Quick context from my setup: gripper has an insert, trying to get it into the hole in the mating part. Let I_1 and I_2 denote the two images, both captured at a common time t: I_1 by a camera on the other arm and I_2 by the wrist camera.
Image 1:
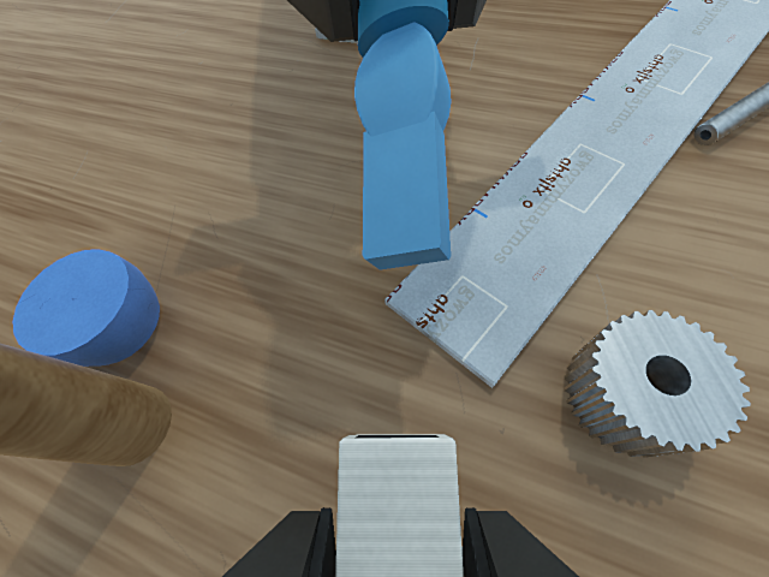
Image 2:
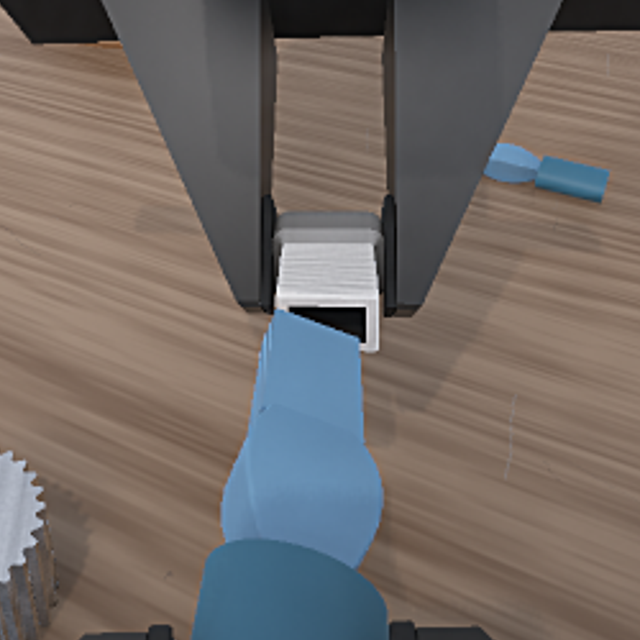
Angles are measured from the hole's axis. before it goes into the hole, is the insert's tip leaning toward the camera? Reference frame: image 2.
no
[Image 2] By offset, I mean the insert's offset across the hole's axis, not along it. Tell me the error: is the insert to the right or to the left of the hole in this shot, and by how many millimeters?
To the left, 2 millimeters
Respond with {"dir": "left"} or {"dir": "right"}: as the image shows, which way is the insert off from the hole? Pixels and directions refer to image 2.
{"dir": "left"}
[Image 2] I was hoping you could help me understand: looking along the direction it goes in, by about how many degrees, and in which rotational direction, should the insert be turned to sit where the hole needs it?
22° counterclockwise
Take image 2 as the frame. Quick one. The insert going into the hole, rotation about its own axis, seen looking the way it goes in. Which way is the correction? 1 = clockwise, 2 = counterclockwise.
2
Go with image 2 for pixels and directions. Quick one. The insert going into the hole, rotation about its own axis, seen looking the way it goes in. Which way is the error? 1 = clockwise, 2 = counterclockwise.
1
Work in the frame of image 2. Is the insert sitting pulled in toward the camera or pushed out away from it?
Pulled in toward the camera, 11 mm.
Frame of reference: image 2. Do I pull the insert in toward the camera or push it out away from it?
Push it out away from the camera, 11 mm.
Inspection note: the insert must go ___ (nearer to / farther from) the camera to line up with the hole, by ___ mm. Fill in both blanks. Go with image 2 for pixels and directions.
Farther from, 11 mm
